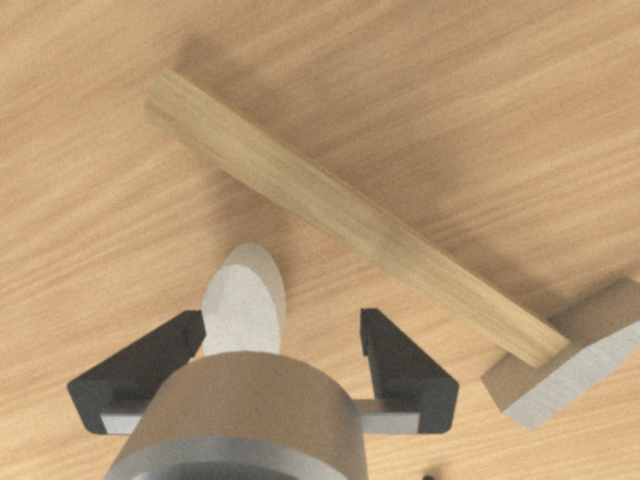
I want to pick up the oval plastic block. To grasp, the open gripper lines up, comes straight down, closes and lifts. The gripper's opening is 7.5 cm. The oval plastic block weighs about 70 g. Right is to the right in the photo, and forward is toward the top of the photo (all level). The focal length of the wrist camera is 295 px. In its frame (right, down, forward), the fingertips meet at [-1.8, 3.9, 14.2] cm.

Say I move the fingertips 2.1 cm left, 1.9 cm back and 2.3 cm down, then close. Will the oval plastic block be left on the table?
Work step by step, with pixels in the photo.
Open fingertips: [188, 324] and [317, 322]
Their height above the table: 1.3 cm
Way in: clear.
The fingers overlap it by 1.5 cm from their tips.
Width at the pads: 4.1 cm
Once gripped, the pads press on it head-on.
Weight: about 70 g
Center of mass: [246, 322], 0.2 cm horizontally from the middle of where it's gripped
The pads can hold that.
Answer: No
